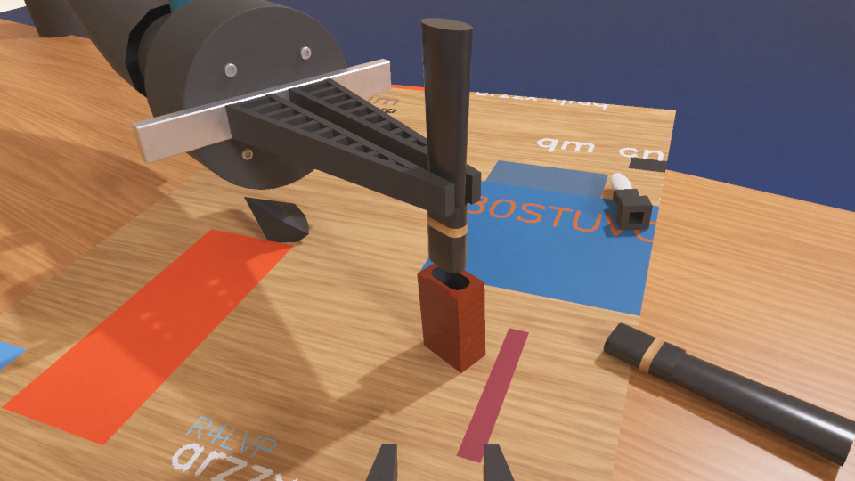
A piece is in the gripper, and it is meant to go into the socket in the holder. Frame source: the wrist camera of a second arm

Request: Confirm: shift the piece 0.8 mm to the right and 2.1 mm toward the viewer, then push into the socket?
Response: Not yet. That move goes the wrong way. Tilt the piece's tail end 3° to the left and 3° toward the viewer, pivoting on its bottom. Move the piece 0.8 mm to the right and 2.1 mm away from the viewer. Then push it straight in.
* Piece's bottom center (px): (447, 262)
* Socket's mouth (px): (450, 277)

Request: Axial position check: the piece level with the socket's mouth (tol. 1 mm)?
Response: No
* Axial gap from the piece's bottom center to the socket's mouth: 8.4 mm
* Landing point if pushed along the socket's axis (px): (448, 281)
